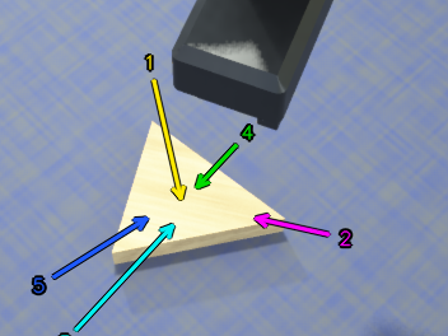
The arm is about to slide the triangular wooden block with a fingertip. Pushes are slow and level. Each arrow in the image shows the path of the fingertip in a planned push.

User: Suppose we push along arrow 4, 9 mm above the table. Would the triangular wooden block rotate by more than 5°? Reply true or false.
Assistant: false
